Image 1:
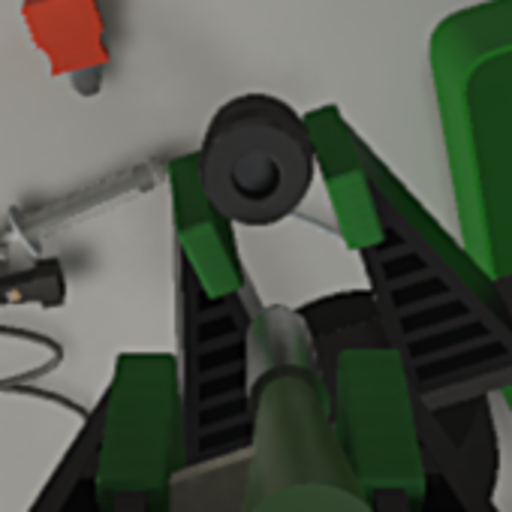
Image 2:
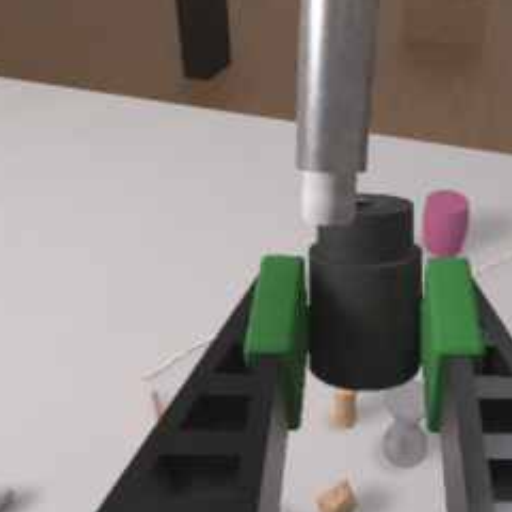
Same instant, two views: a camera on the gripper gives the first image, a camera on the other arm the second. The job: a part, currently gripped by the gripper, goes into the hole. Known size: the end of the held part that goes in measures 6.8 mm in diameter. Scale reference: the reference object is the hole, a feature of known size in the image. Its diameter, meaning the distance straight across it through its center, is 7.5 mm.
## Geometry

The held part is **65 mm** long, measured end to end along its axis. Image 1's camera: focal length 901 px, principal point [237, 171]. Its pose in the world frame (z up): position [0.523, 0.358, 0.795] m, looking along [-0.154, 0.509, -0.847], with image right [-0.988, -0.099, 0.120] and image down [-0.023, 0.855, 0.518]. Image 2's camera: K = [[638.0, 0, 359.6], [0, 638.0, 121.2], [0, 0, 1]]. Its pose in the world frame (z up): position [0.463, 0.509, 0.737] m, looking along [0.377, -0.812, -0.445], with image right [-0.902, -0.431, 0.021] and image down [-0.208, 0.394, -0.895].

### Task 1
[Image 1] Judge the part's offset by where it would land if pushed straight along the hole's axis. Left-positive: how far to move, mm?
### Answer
2 mm

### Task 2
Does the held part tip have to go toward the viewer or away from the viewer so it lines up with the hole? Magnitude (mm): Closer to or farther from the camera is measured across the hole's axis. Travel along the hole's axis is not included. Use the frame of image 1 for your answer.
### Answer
toward, 23 mm

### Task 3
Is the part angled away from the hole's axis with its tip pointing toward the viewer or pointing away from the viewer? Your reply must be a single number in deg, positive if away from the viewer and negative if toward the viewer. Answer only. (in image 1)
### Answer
5

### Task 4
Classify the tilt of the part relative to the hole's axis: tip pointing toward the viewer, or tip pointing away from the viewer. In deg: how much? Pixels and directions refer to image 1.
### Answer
away, 5°
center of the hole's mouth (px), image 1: [256, 176]
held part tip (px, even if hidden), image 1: [276, 324]
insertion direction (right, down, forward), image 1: [0.02, -0.21, 0.98]
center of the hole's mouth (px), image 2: [365, 203]
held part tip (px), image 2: [328, 220]
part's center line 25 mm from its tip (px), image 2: [338, 24]
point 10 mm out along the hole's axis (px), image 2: [366, 142]
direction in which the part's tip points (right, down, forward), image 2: [-0.05, 1.00, 0.03]
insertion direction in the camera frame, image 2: [-0.01, 1.00, 0.09]
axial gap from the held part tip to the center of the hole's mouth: 3 mm
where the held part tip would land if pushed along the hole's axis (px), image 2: [328, 242]
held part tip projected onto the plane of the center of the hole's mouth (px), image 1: [275, 317]
